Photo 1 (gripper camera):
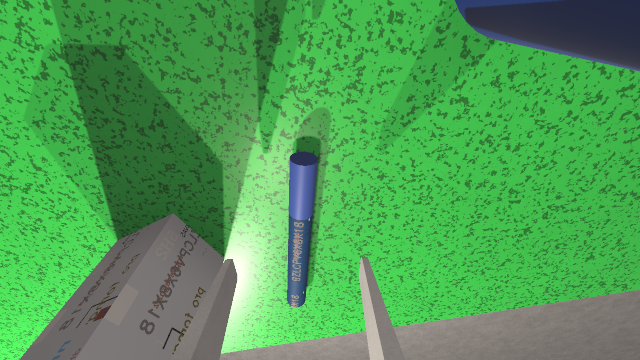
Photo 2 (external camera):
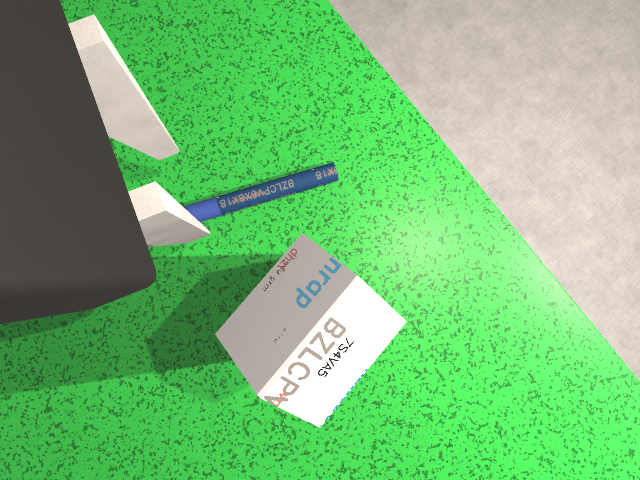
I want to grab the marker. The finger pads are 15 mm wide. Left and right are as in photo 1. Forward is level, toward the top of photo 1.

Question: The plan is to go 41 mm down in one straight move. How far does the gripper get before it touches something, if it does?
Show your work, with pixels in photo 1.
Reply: Path of the gripper's tip: (297, 266) to (301, 210)
Height above the table: 59 mm to 18 mm
Nothing is in the way.
Answer: All the way
